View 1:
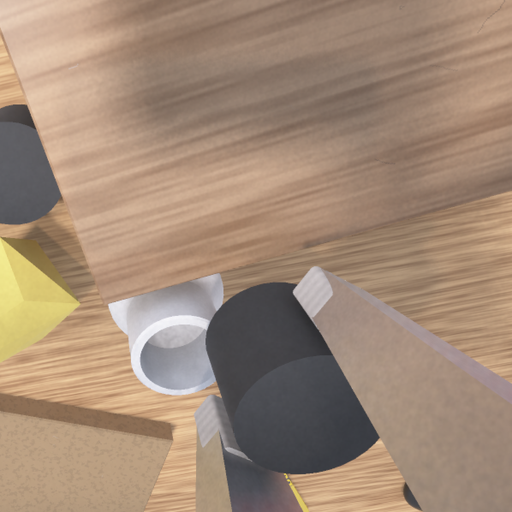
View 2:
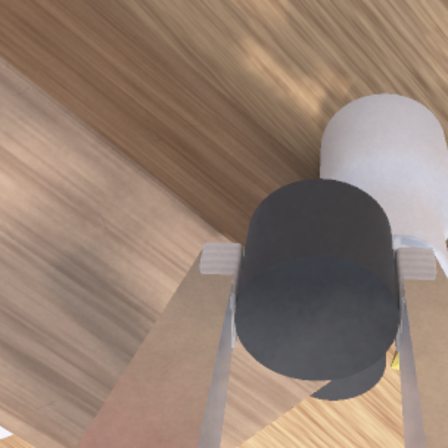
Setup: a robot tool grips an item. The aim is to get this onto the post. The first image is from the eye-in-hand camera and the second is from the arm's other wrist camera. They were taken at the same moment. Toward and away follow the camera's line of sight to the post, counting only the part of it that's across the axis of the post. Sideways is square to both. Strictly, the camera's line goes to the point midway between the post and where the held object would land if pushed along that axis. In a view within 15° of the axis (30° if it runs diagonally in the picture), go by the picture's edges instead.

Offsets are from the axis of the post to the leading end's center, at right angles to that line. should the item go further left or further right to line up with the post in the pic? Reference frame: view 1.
further left
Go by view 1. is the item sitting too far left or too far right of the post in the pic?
too far right
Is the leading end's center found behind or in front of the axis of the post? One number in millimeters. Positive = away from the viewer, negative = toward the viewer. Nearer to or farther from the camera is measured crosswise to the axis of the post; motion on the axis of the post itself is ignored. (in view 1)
-0.4
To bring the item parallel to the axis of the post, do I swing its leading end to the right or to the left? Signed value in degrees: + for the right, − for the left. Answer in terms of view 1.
0
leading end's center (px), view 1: [268, 335]
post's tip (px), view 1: [181, 358]
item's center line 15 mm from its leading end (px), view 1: [293, 382]
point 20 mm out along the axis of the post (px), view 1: [197, 424]
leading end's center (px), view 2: [319, 237]
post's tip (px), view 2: [395, 281]
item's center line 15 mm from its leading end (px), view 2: [318, 286]
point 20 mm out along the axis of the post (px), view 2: [401, 349]
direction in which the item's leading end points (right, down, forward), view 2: [-0.01, -0.46, 0.89]
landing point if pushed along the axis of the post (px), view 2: [320, 230]
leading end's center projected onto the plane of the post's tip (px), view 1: [264, 328]
